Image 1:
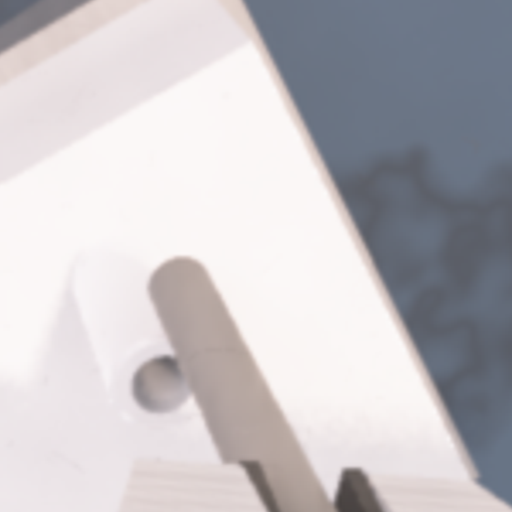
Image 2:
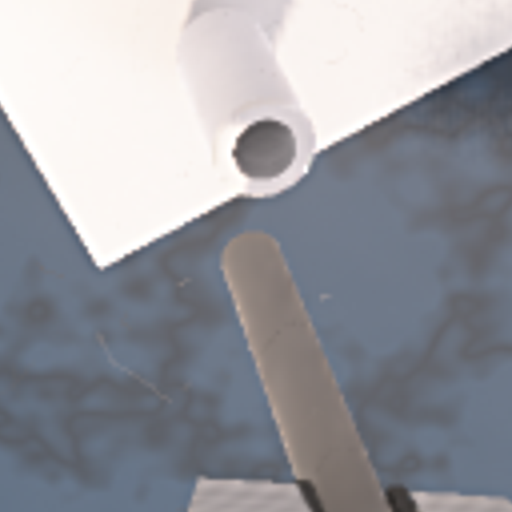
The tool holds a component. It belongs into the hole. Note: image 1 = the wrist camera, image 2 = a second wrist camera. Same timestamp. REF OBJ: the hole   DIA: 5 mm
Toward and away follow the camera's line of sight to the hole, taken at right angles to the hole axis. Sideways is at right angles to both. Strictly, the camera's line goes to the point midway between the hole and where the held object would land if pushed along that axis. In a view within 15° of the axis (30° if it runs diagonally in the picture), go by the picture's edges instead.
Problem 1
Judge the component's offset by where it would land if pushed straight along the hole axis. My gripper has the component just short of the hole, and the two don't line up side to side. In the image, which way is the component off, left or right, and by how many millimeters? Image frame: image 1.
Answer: Right, 4 mm

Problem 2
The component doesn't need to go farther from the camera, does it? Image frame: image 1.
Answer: Yes, it does.
